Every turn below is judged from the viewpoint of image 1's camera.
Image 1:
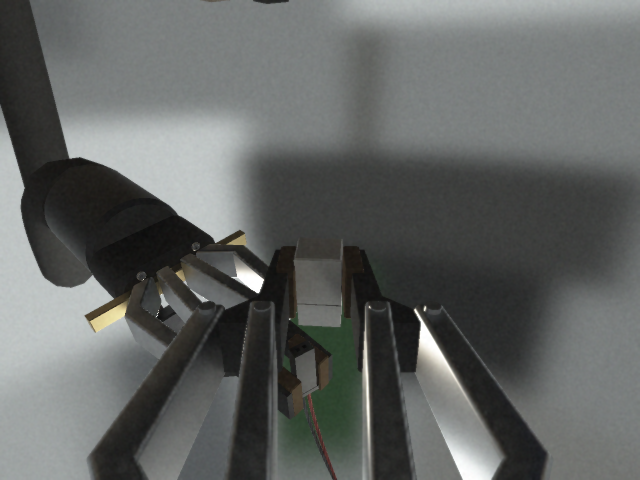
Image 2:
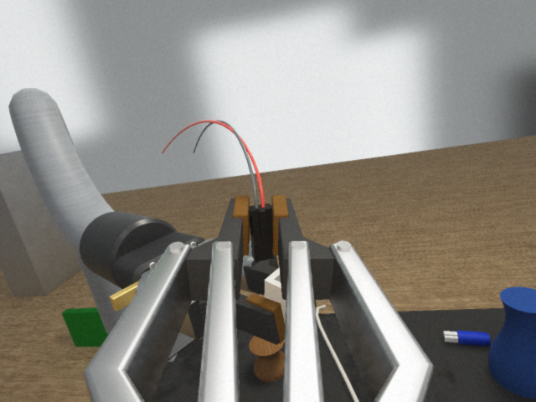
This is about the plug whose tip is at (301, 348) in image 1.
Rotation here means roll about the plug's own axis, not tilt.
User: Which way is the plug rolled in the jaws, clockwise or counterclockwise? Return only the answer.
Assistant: Clockwise
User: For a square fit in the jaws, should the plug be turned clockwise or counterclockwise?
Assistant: Counterclockwise
